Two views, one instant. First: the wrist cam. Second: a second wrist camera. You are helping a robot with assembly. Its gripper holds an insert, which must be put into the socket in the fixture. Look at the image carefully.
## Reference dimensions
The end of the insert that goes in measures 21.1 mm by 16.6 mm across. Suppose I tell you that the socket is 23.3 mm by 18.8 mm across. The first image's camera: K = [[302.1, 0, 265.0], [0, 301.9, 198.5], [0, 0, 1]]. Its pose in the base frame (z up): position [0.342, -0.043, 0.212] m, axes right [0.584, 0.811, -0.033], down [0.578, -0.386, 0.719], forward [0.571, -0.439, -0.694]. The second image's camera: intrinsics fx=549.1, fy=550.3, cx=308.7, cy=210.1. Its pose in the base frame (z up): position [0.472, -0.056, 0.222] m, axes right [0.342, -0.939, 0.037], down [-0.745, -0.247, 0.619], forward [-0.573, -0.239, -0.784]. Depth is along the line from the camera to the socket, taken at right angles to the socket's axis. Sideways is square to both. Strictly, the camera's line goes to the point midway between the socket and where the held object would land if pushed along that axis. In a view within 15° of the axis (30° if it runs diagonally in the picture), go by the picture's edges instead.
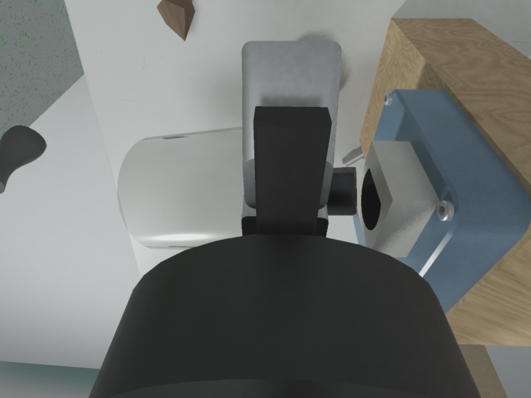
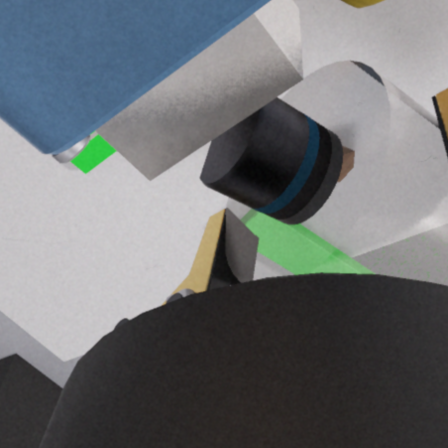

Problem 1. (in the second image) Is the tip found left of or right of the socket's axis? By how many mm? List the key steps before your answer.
Tip at (227, 133), socket at (229, 89)
Gap along the axis ≈ 6.6 mm
Pushed straight in, it lands at (203, 107)
Its miss has a component of 32.1 px left
Scale that way ≈ 5.67 px/mm
Offset = 32.1 / 5.67 = 5.7 mm
Answer: Left, 5.7 mm
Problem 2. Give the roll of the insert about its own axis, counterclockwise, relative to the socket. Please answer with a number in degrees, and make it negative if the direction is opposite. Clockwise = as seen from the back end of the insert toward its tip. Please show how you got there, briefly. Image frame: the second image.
Across its tip, its midline runs from (211, 182) to (241, 87)
Matched to the socket, that would run from (230, 169) to (224, 102)
So it's rolled about 34° counterclockwise
Answer: 34
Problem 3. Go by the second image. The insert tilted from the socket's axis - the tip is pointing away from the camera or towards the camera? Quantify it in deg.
Towards, 5 deg
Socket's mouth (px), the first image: (370, 198)
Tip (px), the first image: (355, 185)
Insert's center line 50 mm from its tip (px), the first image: (229, 190)
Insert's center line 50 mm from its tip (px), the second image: (401, 228)
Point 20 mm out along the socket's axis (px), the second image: (296, 166)
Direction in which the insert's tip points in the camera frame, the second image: [-0.74, -0.37, -0.56]
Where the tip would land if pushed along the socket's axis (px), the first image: (374, 186)
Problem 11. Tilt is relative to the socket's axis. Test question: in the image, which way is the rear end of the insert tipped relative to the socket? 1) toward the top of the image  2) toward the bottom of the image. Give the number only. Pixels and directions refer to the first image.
2
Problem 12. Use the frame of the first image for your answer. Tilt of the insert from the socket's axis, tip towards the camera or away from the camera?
Towards
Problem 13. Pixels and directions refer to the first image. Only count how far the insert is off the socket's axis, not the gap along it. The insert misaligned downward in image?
No
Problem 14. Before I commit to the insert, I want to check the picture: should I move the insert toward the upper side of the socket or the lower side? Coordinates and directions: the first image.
Move it toward the lower side in the picture.
